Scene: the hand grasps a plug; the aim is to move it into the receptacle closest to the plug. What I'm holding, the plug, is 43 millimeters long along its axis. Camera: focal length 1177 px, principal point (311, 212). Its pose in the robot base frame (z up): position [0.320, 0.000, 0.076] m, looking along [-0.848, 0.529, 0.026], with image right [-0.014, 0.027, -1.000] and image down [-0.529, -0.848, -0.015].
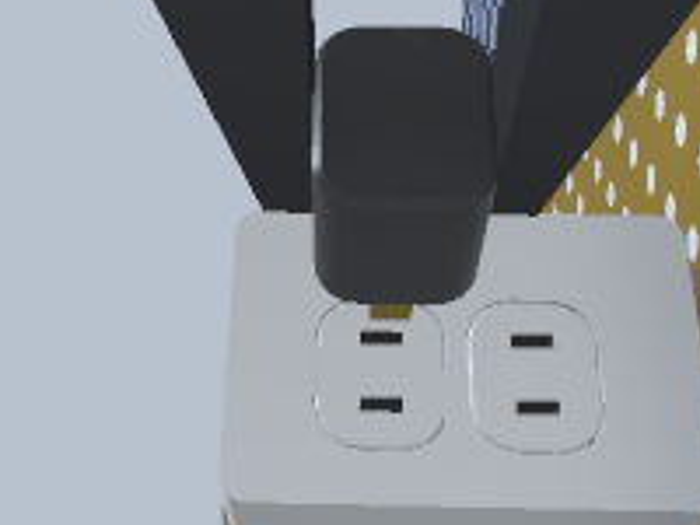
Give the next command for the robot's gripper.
It's lined up and straight, so guide it straight in.
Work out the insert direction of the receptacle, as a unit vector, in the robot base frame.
[-1.00, 0.00, 0.00]
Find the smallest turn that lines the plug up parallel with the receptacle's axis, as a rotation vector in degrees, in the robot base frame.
[0, 0, 0]
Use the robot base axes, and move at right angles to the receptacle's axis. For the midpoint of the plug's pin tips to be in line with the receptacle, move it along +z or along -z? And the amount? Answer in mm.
0.0 mm
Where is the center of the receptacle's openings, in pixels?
(381, 370)
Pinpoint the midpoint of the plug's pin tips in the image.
(389, 279)
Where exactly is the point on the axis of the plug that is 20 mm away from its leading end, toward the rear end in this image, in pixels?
(395, 209)
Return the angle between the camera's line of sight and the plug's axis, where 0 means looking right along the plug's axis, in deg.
29
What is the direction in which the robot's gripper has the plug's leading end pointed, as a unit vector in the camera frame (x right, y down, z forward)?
[0.01, 0.53, 0.85]
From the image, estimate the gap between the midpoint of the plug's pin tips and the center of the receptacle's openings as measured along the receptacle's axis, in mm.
33.8
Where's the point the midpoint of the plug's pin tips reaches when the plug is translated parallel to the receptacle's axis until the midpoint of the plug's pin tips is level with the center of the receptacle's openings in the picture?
(381, 371)
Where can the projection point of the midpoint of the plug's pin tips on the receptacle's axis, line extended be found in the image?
(389, 278)
